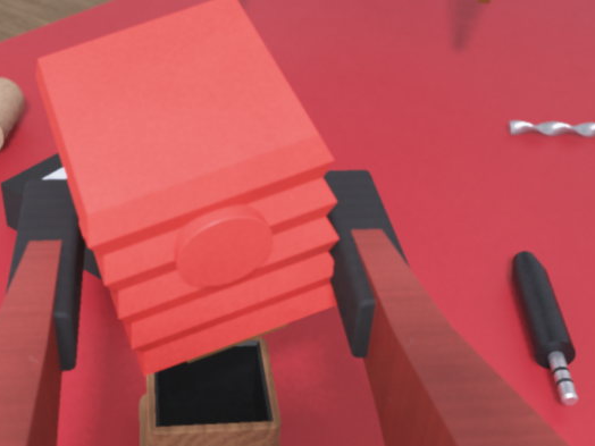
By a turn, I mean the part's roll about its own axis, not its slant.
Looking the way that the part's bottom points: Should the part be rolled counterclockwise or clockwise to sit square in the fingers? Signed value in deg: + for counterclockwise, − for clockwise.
-15
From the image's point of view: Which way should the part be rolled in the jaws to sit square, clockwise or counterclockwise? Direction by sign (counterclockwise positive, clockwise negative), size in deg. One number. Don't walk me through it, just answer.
-15
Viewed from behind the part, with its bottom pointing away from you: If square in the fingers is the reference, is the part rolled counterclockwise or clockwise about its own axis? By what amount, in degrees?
15° counterclockwise
